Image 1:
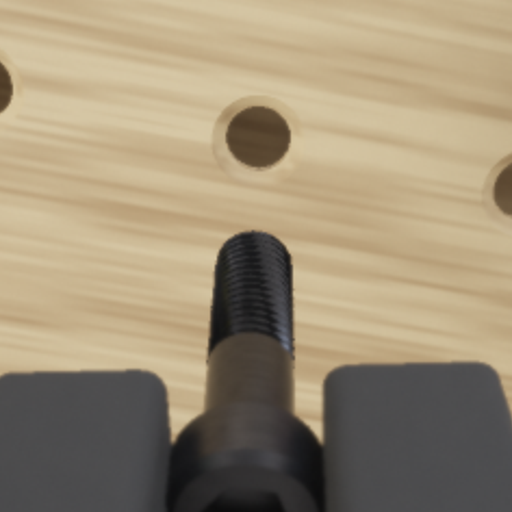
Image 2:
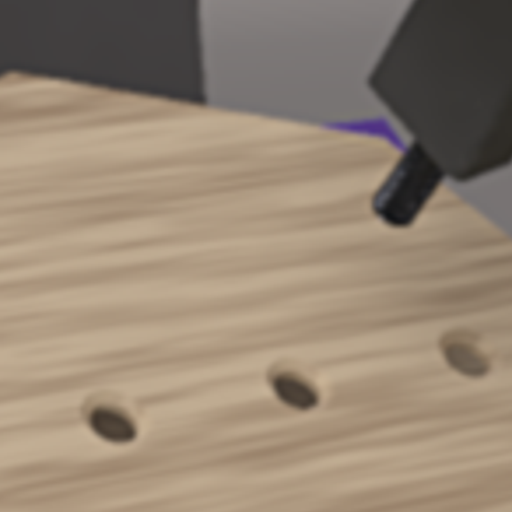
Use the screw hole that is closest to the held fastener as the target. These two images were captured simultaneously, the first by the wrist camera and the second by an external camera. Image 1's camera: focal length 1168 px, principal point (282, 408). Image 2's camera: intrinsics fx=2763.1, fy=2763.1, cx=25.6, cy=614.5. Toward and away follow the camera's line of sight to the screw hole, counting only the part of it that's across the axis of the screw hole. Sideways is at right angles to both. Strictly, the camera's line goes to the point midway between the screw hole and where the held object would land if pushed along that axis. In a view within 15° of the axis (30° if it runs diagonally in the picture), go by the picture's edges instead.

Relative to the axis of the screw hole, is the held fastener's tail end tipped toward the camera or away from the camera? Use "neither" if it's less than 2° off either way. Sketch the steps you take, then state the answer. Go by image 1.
Leading end at (253, 263)
30 mm back along its center line: (248, 441)
If it were straight, that would be at (248, 400)
The difference has a component of 42.5 px away from the camera
At about 10.88 px/mm, that's 42.5 / 10.88 = 3.9 mm
Its tail end leans asin(3.9 / 30) = 7° that way, so its leading end points toward the camera
Answer: away

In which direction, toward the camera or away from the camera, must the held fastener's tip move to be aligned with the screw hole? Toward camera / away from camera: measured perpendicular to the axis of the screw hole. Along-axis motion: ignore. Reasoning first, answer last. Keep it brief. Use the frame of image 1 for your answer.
Image 1: leading end at (253, 263), screw hole at (258, 142)
Image 2: leading end at (392, 210), screw hole at (300, 384)
Let g be the gap along the axis, d the offset away from image 1's camera, and s the offset to the right in image 1
s ≈ 0.0 mm
In image 1 it looks 12.0 mm out along the axis: 0.27 g + 0.96 d = 12.0
In image 2 it looks 31.7 mm out along the axis: 0.75 g - 0.37 d + 0.55 s = 31.7
Solving: g = 42.5 mm, d = 0.5 mm
Answer: toward
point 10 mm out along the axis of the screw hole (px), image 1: (257, 164)
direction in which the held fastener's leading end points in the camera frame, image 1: [0.00, -0.58, 0.81]
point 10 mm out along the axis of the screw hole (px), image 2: (320, 345)
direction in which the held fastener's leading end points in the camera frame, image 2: [-0.34, 0.51, 0.79]
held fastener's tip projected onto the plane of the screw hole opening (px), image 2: (302, 387)
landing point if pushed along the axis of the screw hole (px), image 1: (258, 147)
